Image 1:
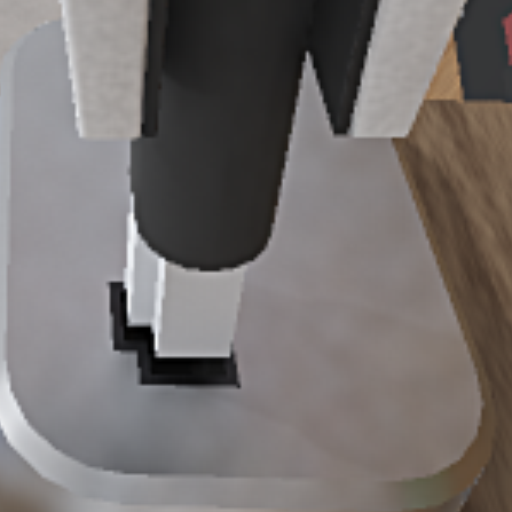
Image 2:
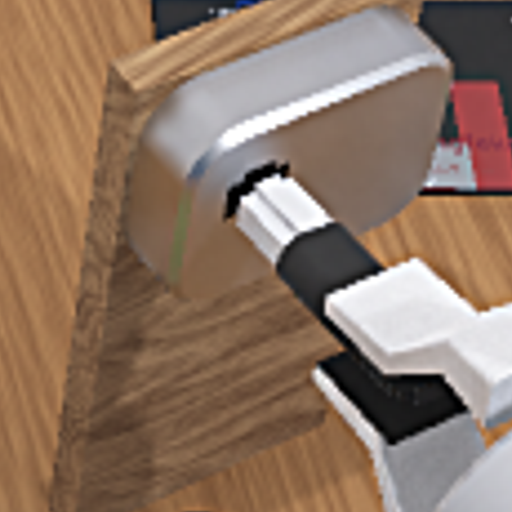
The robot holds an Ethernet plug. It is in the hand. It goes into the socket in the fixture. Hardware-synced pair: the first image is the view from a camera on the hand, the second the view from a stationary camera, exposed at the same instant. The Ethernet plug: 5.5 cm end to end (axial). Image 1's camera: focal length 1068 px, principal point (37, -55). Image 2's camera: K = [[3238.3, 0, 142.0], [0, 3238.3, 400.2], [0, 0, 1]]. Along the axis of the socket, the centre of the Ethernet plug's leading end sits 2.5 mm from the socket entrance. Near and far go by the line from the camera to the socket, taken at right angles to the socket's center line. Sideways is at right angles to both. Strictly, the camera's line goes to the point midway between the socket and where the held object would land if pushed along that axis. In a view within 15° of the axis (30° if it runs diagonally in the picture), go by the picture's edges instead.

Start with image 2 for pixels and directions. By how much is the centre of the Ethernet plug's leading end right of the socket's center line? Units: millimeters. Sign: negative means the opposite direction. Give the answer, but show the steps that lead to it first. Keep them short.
Tip at (263, 200), socket at (256, 191)
Gap along the axis ≈ 2.5 mm
Pushed straight in, it lands at (255, 191)
Its miss has a component of 0.9 px left
Scale that way ≈ 5.33 px/mm
Offset = 0.9 / 5.33 = 0.2 mm
=> -0.2
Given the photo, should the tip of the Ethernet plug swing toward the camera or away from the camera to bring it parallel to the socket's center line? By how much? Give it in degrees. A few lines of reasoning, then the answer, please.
Tip at (263, 200)
50 mm back along its center line: (421, 368)
If it were straight, that would be at (421, 379)
The difference has a component of 7.2 px toward the camera
At about 2.51 px/mm, that's 7.2 / 2.51 = 2.9 mm
Its back end leans asin(2.9 / 50) = 3° that way, so its tip points away from the camera
=> Toward, 3 deg
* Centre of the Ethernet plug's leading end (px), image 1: (185, 303)
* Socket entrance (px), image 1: (181, 317)
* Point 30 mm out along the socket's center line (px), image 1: (231, 89)
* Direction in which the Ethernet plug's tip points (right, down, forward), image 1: [0.01, 0.80, 0.60]
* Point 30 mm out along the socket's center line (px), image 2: (349, 296)
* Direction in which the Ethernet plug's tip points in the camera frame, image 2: [-0.55, -0.64, 0.54]
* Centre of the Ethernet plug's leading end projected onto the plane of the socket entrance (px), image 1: (182, 319)
